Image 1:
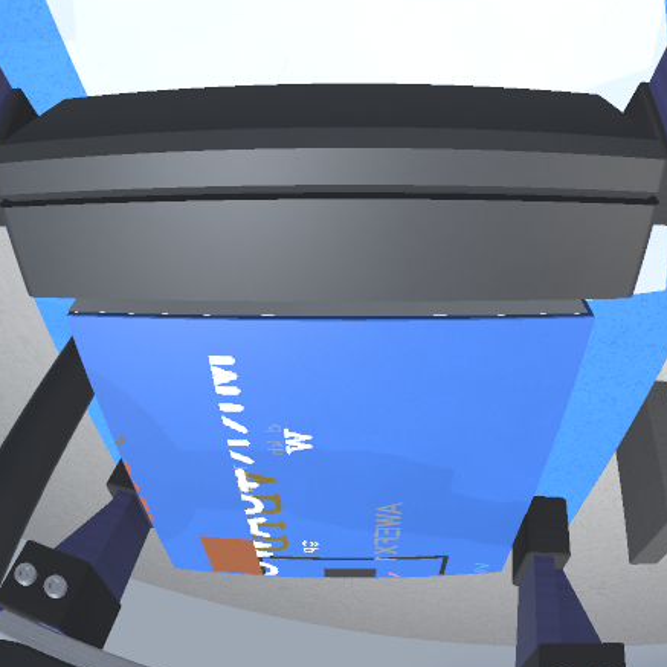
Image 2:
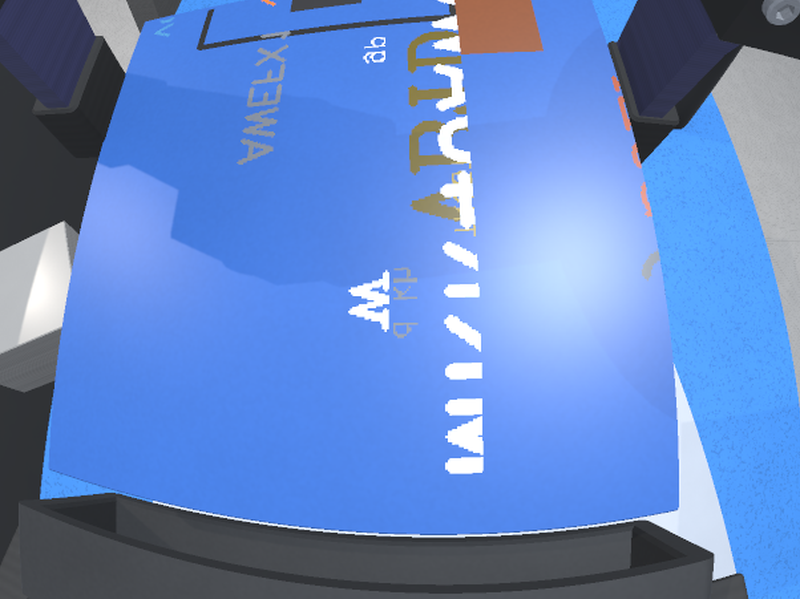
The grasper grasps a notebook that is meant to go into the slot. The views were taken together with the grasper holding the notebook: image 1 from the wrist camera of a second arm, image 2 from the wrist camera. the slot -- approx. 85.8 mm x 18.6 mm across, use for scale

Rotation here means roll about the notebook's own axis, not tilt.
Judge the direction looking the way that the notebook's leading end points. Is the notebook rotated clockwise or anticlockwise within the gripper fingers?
Clockwise
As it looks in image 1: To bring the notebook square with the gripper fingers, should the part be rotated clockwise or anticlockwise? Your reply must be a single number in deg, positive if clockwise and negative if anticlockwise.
9.8
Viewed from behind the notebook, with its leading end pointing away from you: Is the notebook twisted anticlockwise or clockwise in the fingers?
Clockwise
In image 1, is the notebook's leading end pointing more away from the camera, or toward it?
Toward
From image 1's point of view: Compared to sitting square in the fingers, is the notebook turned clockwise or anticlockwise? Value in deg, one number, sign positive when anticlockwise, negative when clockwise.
9.8
